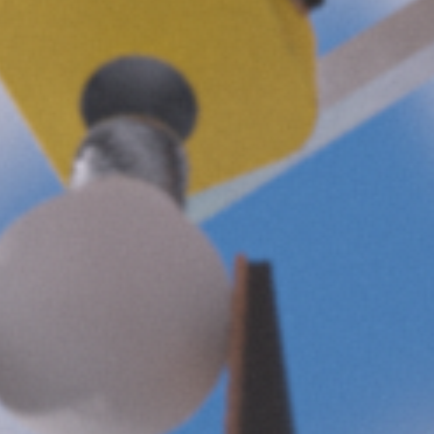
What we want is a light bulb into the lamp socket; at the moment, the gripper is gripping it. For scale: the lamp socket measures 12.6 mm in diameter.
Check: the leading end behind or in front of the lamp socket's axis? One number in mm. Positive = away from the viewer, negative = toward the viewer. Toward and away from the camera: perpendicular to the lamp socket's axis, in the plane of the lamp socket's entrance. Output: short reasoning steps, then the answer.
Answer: Leading end at (133, 163), lamp socket at (139, 109)
Gap along the axis ≈ 7.5 mm
Pushed straight in, it lands at (139, 128)
Its miss has a component of 18.5 px away from the viewer
Scale that way ≈ 8.28 px/mm
Offset = 18.5 / 8.28 = 2.2 mm
Answer: 2.2
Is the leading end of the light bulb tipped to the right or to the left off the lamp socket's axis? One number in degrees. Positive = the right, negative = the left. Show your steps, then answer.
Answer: Leading end at (133, 163)
30 mm back along its center line: (98, 347)
If it were straight, that would be at (101, 341)
The difference has a component of 1.1 px to the left
At about 11.92 px/mm, that's 1.1 / 11.92 = 0.1 mm
Its tail end leans asin(0.1 / 30) = 0° that way
Answer: 0
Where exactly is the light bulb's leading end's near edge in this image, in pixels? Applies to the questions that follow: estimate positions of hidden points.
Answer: (142, 115)
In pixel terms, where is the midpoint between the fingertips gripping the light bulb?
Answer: (113, 290)
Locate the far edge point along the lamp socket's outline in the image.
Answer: (129, 159)
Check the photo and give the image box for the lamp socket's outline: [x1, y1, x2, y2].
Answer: [79, 55, 198, 160]
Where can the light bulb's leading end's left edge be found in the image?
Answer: (77, 152)
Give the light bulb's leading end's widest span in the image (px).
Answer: 114 px
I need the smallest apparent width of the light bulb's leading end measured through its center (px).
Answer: 95 px
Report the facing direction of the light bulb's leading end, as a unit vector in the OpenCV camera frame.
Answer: [0.00, -0.54, 0.84]
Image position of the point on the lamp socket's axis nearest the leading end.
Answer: (132, 143)
